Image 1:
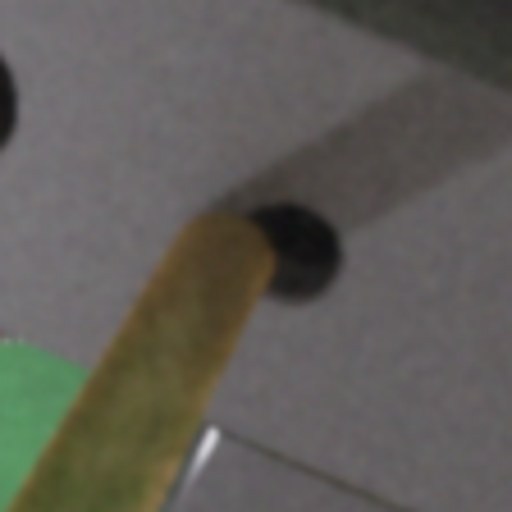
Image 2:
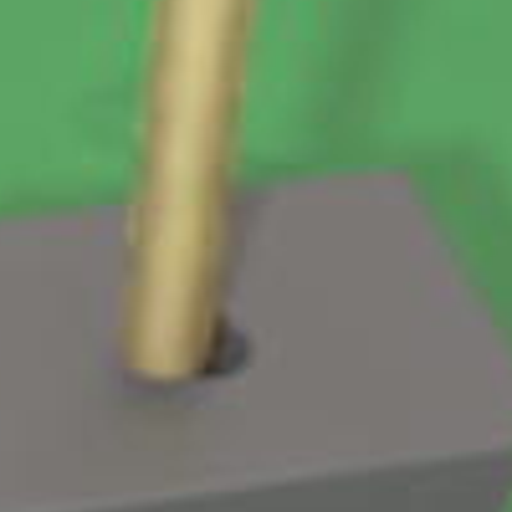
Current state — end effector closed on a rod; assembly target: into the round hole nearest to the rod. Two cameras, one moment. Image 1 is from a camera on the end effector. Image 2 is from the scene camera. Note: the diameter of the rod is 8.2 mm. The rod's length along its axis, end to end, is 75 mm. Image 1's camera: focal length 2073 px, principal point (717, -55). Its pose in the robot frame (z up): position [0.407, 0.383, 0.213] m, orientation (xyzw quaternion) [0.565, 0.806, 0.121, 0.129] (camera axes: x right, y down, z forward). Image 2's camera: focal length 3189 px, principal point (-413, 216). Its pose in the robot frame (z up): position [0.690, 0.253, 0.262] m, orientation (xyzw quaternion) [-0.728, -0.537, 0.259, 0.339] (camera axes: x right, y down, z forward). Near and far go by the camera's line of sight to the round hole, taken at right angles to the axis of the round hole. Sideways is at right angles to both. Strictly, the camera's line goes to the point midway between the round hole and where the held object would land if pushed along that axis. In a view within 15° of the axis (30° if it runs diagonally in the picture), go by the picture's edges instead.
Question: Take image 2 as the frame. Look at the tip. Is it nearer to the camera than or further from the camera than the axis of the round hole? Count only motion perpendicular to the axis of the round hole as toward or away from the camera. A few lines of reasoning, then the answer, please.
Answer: Image 2: tip at (162, 351), round hole at (201, 342)
Image 1: tip at (221, 259), round hole at (288, 254)
Let g be the gap along the axis, d the offset away from image 2's camera, and s the offset to the right in image 2
s ≈ -3.4 mm
In image 2 it looks -1.3 mm out along the axis: 0.75 g + 0.66 d = -1.3
In image 1 it looks 2.8 mm out along the axis: 0.53 g - 0.79 d + 0.29 s = 2.8
Solving: g = 1.6 mm, d = -3.7 mm
Final answer: nearer
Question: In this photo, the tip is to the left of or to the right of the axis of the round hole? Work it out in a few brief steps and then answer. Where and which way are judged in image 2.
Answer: Tip at (162, 351), round hole at (201, 342)
Gap along the axis ≈ 1.5 mm
Pushed straight in, it lands at (160, 363)
Its miss has a component of 38.0 px to the left
Scale that way ≈ 11.2 px/mm
Offset = 38.0 / 11.2 = 3.4 mm
Final answer: left
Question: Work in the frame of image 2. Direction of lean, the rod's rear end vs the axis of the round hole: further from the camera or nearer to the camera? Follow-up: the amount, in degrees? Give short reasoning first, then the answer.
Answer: Tip at (162, 351)
30 mm back along its center line: (196, 62)
If it were straight, that would be at (198, 86)
The difference has a component of 25.7 px further from the camera
At about 7.02 px/mm, that's 25.7 / 7.02 = 3.7 mm
Its rear end leans asin(3.7 / 30) = 7° that way, so its tip points nearer to the camera
Final answer: further, 7 degrees
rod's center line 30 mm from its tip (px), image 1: (121, 441)
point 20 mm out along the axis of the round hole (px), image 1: (214, 388)
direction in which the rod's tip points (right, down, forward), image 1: [-0.01, -0.25, 0.97]
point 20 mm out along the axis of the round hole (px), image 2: (227, 171)
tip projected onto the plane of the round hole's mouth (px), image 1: (226, 250)
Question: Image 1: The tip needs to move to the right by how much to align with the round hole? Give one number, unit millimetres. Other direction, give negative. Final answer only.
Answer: 4.4
